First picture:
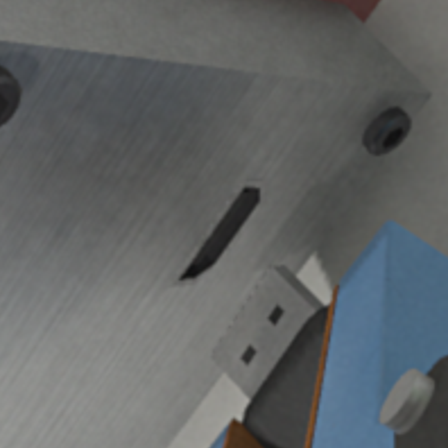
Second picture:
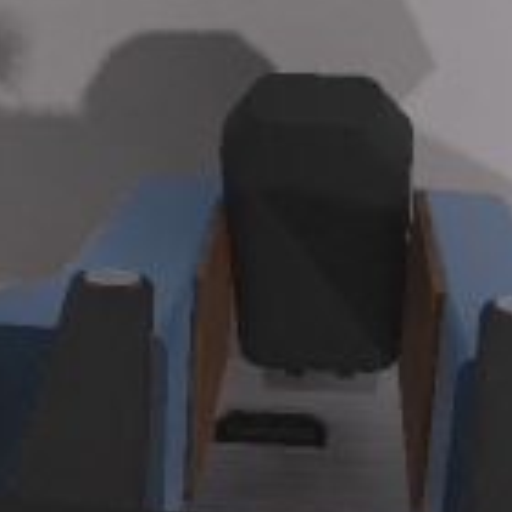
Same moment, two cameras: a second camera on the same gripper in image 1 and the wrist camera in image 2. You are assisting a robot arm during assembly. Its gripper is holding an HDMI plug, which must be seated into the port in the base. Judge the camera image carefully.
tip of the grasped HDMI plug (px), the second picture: (321, 377)
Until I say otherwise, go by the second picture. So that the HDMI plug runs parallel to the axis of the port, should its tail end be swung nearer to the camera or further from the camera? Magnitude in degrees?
0°
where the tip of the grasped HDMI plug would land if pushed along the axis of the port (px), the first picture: (217, 271)
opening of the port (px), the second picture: (270, 428)
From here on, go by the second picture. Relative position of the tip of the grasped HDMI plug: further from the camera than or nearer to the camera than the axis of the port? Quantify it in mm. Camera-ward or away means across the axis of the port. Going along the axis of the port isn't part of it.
further, 3.9 mm
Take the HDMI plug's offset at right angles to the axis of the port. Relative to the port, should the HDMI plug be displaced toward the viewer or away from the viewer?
Toward the viewer
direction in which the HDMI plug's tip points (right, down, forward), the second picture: [0.05, 0.61, 0.79]
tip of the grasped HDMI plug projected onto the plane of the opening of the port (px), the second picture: (319, 404)
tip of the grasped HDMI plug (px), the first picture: (250, 309)
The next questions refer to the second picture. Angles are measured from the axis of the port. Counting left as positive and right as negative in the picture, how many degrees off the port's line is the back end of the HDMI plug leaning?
3°
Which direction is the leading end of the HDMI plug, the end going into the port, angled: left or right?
right
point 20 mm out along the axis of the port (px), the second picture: (272, 339)
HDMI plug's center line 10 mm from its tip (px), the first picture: (305, 367)
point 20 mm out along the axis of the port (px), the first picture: (331, 358)
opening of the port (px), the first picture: (223, 233)
